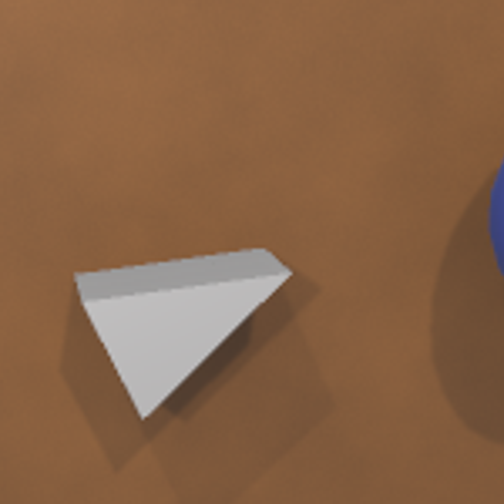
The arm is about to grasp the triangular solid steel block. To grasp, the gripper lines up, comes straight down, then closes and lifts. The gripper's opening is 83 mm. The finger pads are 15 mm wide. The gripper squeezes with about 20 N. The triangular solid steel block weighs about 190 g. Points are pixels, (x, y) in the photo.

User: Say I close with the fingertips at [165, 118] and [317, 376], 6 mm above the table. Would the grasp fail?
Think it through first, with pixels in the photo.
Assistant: Way in: clear.
The fingers overlap it by 22 mm from their tips.
Width at the pads: 11 mm
Once gripped, the pads press on it about 20° from head-on.
Weight: about 190 g
Center of mass: [162, 317], 25 mm horizontally from the middle of where it's gripped
The pads can hold that.
Answer: No
